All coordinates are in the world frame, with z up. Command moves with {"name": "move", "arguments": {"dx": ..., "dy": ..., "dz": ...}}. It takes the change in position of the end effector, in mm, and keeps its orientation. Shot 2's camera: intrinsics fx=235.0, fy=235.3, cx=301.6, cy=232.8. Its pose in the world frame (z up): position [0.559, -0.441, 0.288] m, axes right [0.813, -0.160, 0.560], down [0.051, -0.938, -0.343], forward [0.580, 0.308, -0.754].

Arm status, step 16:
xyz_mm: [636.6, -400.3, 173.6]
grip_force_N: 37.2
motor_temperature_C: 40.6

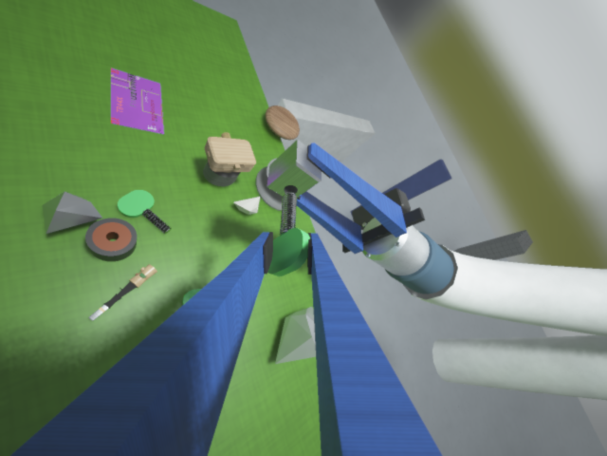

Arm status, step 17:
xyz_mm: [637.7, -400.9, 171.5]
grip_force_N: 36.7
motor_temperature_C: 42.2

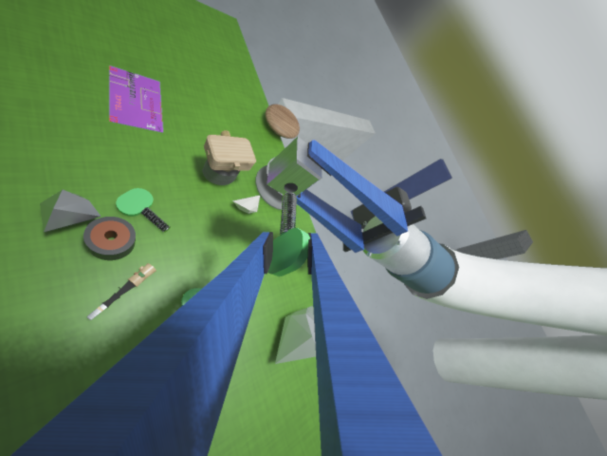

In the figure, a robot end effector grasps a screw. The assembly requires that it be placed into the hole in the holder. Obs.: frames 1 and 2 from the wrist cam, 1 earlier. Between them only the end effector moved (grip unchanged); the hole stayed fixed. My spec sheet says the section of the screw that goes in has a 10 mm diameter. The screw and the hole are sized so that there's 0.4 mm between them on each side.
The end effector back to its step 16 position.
{"name": "move", "arguments": {"dx": -1.1, "dy": 0.6, "dz": 2.1}}
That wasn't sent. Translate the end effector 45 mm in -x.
{"name": "move", "arguments": {"dx": -45.0, "dy": 0.0, "dz": 0.0}}
